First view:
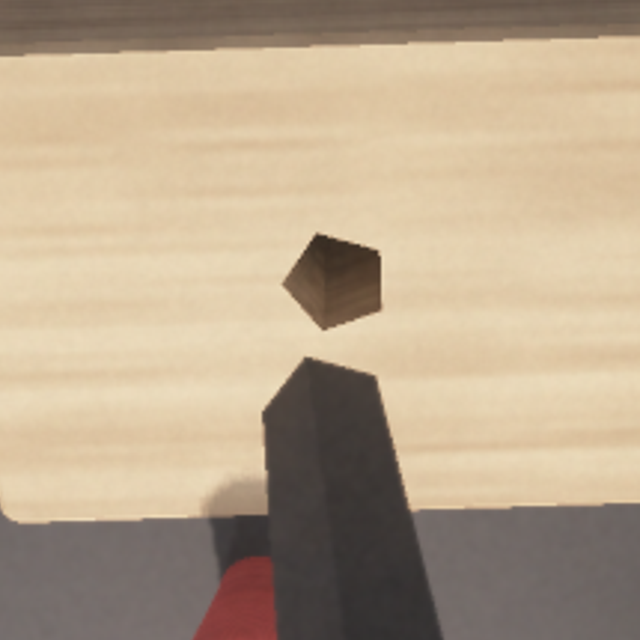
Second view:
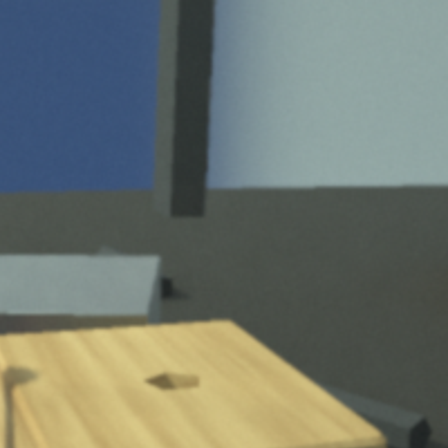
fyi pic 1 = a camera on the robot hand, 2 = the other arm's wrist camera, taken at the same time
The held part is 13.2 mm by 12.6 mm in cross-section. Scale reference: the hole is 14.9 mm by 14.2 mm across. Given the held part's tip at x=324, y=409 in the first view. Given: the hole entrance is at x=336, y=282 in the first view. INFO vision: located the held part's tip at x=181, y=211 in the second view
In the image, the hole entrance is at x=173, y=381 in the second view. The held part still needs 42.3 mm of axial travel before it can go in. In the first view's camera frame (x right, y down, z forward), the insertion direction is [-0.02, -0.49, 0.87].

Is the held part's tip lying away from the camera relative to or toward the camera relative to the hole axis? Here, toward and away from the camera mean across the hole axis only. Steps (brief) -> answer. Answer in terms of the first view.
The first view: leading end at x=324, y=409, hole at x=336, y=282
The second view: leading end at x=181, y=211, hole at x=173, y=381
Let g be the gap along the axis, d the offset away from the first view's camera, and s the offset to the right in the first view
s ≈ -0.5 mm
In the first view it looks 14.1 mm out along the axis: 0.37 g + 0.93 d = 14.1
In the second view it looks 40.6 mm out along the axis: 0.95 g - 0.05 d - 0.3 s = 40.6
Solving: g = 42.5 mm, d = -1.7 mm
=> Toward
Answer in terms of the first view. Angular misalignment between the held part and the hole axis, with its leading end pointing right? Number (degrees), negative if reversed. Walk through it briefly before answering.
Leading end at x=324, y=409
30 mm back along its center line: x=349, y=562
If it were straight, that would be at x=315, y=564
The difference has a component of 34.2 px right
At about 11.14 px/mm, that's 34.2 / 11.14 = 3.1 mm
Its rear end leans asin(3.1 / 30) = 6° that way, so its leading end points left
=> -6
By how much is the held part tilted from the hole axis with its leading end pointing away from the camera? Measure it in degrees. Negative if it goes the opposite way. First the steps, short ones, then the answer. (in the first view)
If it were straight, the held part would be seen about 28° from end-on
It's seen about 28° from end-on
Its rear end leans 28 - 28 = 0°
=> 0
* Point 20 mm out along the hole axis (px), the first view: x=333, y=341
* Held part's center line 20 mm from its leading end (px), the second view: x=184, y=129
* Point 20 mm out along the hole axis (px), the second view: x=174, y=302
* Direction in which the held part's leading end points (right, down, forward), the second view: [-0.05, 0.96, 0.28]
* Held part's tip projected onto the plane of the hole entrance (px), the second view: x=180, y=380
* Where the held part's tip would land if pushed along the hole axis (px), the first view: x=333, y=270
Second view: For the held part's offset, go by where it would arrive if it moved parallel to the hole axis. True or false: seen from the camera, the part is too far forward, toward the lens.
False
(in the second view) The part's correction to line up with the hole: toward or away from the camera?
Toward
